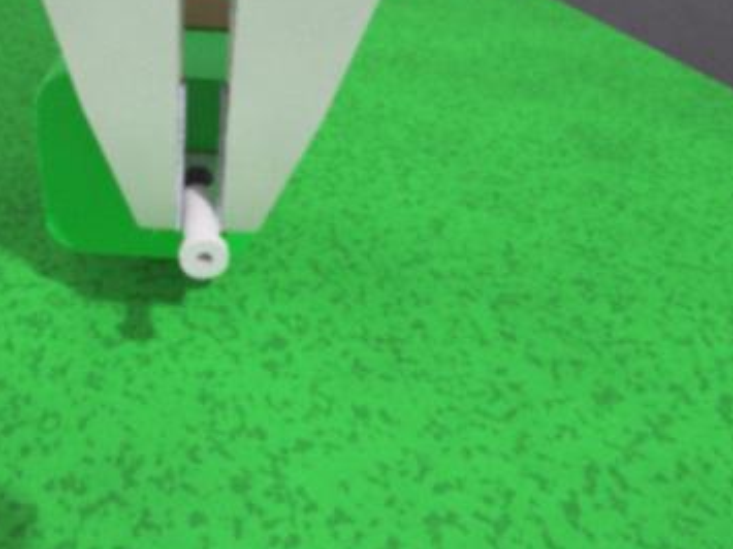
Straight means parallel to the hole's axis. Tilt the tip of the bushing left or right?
Right
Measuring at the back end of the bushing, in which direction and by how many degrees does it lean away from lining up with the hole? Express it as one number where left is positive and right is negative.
-6°
